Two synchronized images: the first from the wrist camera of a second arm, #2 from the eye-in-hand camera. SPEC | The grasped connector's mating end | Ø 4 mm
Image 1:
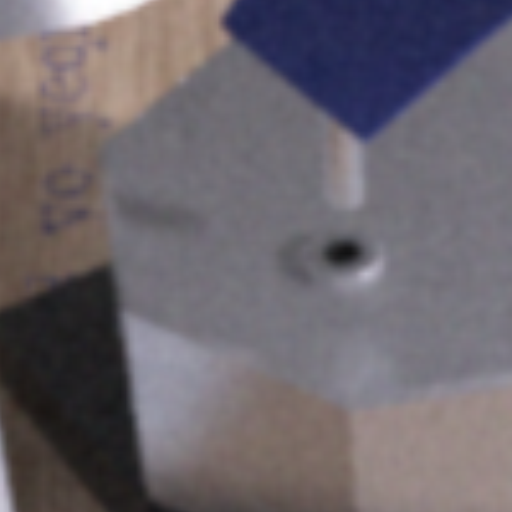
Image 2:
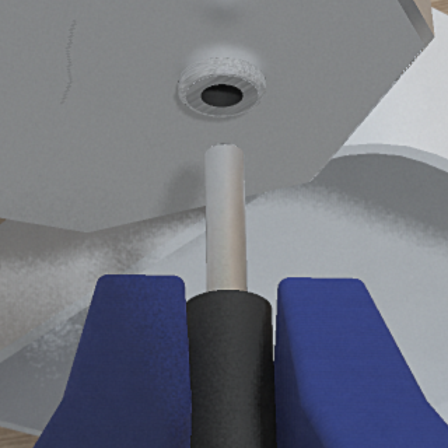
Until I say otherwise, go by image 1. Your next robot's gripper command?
Move the grasped connector 0.7 mm left. Then guide it straight in.
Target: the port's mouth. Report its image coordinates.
(342, 252)
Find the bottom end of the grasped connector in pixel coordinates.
(345, 203)
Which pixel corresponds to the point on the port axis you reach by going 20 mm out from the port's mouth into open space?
(332, 106)
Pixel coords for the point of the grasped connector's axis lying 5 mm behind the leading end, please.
(343, 166)
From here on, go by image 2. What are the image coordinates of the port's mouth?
(221, 95)
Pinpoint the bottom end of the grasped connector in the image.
(224, 149)
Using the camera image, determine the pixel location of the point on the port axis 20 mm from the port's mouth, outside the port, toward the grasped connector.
(224, 264)
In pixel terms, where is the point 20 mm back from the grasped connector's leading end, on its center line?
(227, 328)
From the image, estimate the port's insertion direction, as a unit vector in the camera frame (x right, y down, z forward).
[0.00, -0.82, 0.58]
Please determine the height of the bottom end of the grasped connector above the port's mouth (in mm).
7.2
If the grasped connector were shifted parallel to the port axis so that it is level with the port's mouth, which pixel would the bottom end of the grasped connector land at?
(223, 91)
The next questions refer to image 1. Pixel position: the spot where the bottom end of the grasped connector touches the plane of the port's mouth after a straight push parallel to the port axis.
(348, 254)
